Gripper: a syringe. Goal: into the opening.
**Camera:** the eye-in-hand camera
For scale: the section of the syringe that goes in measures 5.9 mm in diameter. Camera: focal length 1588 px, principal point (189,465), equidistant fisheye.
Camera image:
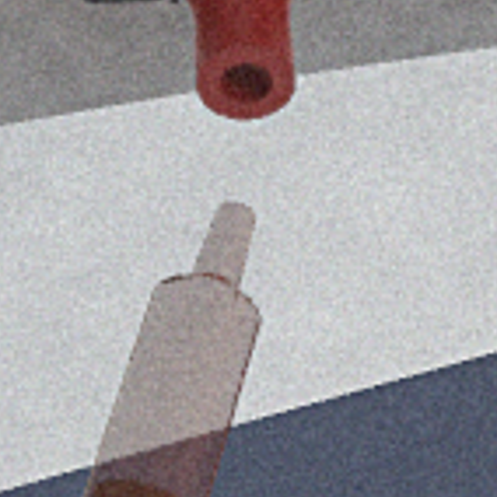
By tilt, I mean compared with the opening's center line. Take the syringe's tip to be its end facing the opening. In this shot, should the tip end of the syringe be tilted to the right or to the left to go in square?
It should be tilted to the left.
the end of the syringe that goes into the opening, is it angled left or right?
right
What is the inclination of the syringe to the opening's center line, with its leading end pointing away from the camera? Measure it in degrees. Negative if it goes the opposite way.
-4.1
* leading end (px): (236,214)
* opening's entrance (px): (246,83)
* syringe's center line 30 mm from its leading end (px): (169,425)
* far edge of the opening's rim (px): (247,103)
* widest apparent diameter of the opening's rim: 54 px
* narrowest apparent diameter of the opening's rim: 40 px
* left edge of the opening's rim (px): (219,85)
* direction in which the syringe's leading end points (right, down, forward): [0.26, -0.84, 0.48]
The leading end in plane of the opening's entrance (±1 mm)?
no
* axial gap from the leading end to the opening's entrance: 23.3 mm
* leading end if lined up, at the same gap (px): (254,214)
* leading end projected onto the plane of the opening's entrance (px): (229,83)
